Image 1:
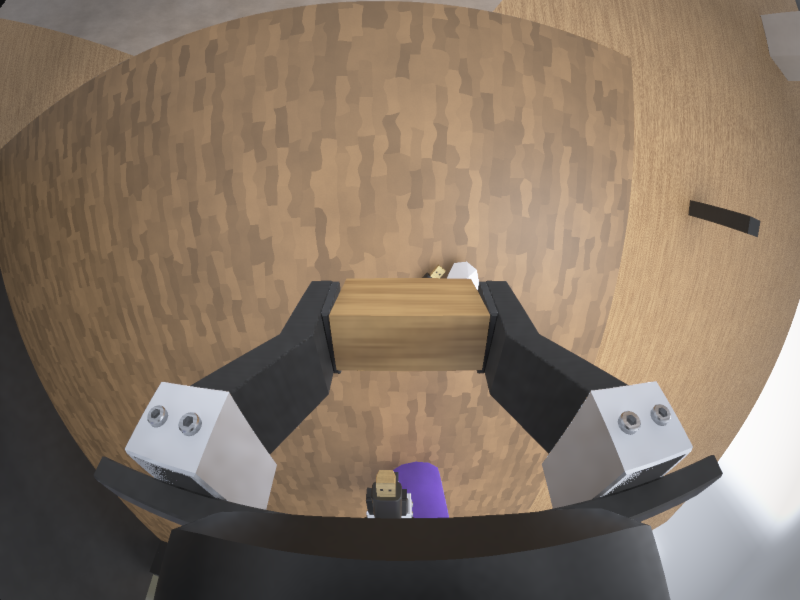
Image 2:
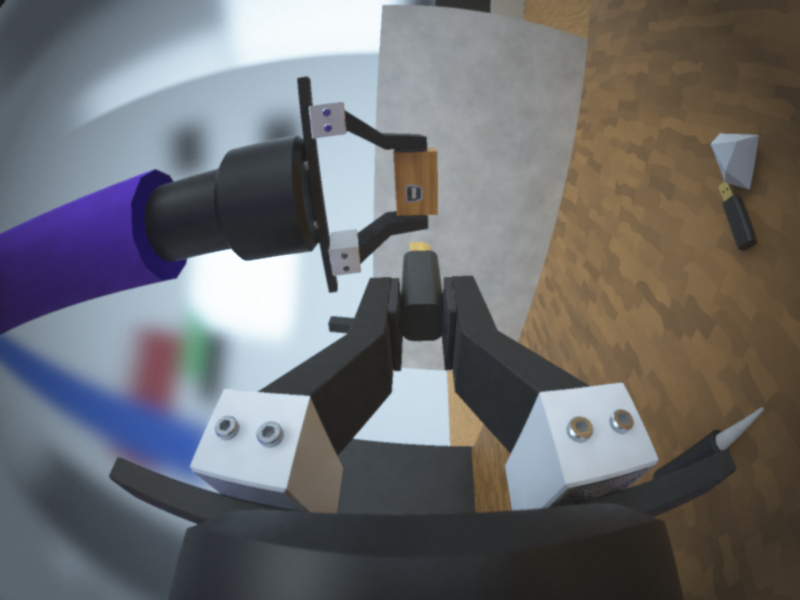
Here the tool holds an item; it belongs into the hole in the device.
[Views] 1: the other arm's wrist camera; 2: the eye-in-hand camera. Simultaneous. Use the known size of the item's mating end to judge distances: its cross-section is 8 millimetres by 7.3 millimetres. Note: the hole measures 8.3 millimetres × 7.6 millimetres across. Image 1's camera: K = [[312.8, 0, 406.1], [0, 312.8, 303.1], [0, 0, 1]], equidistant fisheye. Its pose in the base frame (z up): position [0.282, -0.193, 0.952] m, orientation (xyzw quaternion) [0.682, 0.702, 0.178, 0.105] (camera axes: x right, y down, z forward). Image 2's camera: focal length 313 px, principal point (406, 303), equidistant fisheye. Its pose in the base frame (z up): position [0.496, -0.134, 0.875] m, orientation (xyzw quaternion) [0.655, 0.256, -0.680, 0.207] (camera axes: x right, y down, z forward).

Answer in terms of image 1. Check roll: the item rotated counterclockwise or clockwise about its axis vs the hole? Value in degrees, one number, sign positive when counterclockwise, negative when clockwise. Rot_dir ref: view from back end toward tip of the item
0
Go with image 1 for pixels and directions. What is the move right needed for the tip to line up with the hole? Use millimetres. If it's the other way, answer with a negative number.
4
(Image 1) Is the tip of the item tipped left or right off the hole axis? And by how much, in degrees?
1 degree right
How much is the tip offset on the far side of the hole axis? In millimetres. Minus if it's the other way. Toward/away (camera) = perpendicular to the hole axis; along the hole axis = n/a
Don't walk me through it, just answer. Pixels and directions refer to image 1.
2
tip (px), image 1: (385, 476)
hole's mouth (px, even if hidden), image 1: (389, 349)
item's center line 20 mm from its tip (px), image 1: (387, 498)
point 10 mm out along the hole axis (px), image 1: (390, 376)
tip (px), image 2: (420, 251)
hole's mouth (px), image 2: (413, 193)
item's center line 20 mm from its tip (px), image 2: (421, 280)
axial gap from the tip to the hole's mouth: 67 mm
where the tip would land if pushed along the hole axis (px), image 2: (416, 200)
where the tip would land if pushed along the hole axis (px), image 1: (376, 346)
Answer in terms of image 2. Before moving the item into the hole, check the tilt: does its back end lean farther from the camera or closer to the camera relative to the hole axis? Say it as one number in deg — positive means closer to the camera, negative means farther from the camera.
-1
